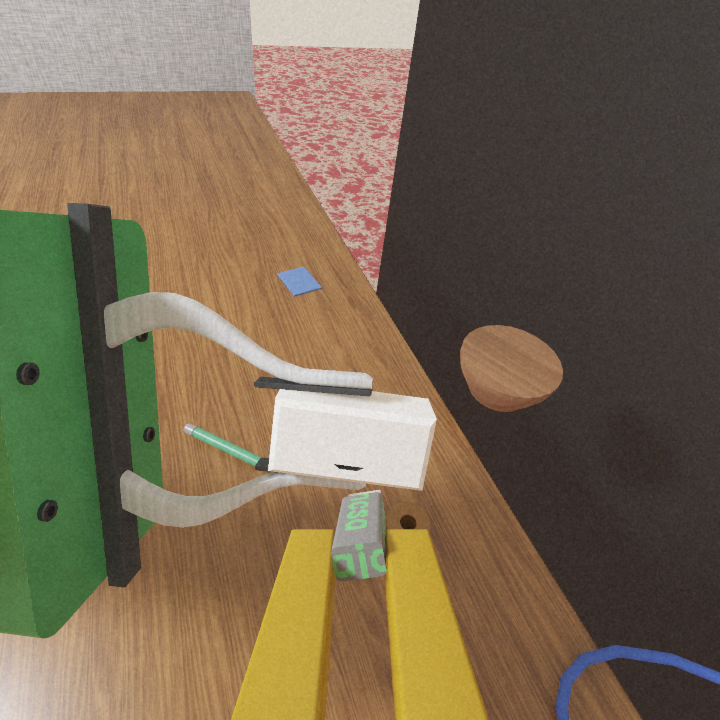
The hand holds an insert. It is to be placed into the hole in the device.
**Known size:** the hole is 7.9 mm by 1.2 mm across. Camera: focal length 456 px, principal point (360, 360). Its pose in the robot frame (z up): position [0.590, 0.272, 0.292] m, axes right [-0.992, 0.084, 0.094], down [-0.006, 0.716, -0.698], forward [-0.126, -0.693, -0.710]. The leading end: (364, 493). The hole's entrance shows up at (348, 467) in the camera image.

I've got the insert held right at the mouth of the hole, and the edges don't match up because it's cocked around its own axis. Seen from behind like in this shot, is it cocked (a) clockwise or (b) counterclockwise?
b
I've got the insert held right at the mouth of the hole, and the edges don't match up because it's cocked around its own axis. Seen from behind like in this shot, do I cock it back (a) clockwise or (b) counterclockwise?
a
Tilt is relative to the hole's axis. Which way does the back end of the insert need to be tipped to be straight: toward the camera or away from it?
The back end needs to be tipped away from the camera.
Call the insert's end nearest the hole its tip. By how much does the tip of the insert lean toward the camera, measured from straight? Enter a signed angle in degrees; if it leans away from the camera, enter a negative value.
-10°
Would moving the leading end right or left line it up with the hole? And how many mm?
3.9 mm left
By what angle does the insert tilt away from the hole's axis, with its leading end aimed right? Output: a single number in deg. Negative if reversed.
3
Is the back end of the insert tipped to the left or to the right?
left
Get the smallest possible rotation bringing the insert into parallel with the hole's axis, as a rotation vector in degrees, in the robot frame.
[-10, -1, 3]
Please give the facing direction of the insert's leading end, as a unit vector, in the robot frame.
[-0.17, -0.75, -0.64]
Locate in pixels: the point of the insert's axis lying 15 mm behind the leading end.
(362, 524)
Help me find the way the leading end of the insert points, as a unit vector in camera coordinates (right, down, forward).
[0.05, -0.09, 0.99]
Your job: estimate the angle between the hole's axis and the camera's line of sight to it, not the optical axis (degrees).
29
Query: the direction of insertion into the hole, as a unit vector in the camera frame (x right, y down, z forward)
[0.00, -0.26, 0.96]
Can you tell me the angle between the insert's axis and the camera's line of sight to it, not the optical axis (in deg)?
22
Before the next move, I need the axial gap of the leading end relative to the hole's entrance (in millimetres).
11.7
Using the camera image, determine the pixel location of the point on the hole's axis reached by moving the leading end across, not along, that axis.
(347, 493)
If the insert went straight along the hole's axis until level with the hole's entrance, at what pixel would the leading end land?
(364, 468)
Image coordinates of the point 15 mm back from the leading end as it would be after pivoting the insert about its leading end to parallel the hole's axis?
(365, 536)
